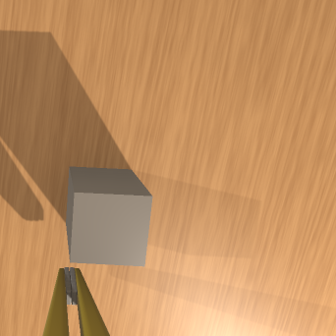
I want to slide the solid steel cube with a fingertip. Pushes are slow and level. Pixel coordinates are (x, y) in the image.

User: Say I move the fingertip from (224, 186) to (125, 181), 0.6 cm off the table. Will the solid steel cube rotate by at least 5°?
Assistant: Yes.
